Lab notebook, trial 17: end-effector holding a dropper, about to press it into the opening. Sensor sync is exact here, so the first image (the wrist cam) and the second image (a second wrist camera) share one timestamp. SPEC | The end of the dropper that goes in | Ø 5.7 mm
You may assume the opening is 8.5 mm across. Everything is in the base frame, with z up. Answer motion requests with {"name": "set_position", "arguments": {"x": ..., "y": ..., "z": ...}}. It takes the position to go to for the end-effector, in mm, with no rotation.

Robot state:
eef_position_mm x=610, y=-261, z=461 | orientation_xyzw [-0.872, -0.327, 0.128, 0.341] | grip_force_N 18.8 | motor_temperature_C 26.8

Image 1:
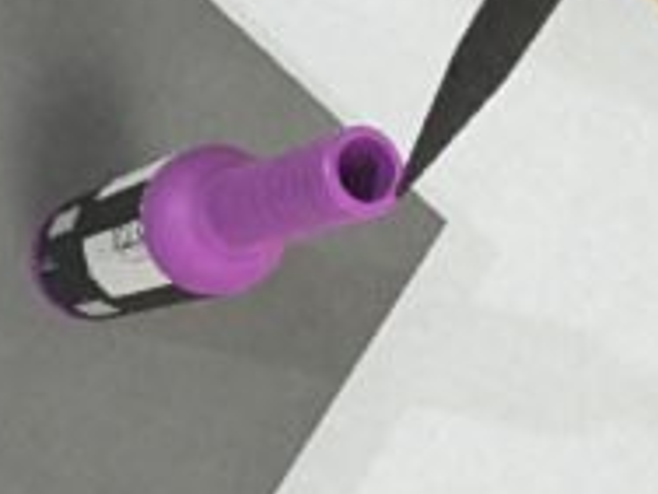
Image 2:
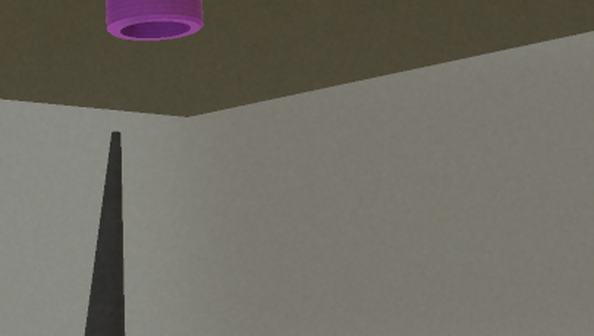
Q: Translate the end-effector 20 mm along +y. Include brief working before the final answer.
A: Now at x=610, y=-261, z=461
Move by x=0, y=20, z=0
x: 610 + 0 = 610
y: -261 + 20 = -241
z: 461 + 0 = 461
Final answer: {"name": "set_position", "arguments": {"x": 610, "y": -241, "z": 461}}

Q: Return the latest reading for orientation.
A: [-0.872, -0.327, 0.128, 0.341]
